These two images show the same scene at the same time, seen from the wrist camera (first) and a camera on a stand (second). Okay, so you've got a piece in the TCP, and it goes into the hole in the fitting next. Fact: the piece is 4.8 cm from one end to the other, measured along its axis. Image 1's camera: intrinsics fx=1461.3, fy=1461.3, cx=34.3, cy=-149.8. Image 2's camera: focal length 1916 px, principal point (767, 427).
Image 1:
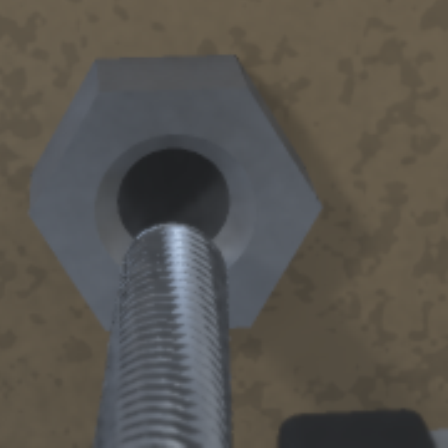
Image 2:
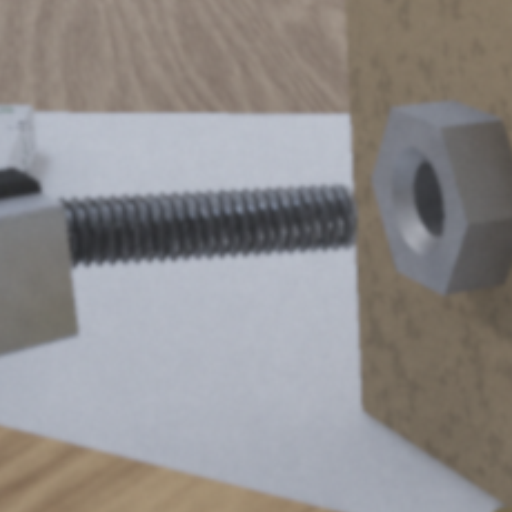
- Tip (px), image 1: (173, 271)
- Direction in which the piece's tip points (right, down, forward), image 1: [0.12, -0.12, 0.99]
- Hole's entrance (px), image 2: (417, 201)
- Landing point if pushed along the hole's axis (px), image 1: (165, 221)
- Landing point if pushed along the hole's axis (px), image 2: (414, 206)
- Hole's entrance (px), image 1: (175, 211)
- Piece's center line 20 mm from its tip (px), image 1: (165, 404)
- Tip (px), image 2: (347, 216)
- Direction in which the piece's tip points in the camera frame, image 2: [0.84, -0.11, 0.53]
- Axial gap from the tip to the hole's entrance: 8.8 mm

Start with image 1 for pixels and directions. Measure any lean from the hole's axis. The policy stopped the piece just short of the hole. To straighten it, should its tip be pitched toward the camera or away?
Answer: Its tip should be pitched toward the camera.

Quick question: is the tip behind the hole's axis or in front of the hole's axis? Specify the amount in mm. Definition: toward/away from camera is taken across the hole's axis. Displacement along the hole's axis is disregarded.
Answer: Behind, 0.7 mm
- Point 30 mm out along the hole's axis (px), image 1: (214, 419)

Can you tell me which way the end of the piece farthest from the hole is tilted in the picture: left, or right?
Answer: Left
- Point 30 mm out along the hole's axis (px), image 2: (173, 236)

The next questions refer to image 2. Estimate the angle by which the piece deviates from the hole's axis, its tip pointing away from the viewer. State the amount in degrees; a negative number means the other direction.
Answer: -4

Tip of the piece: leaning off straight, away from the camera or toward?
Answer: Toward
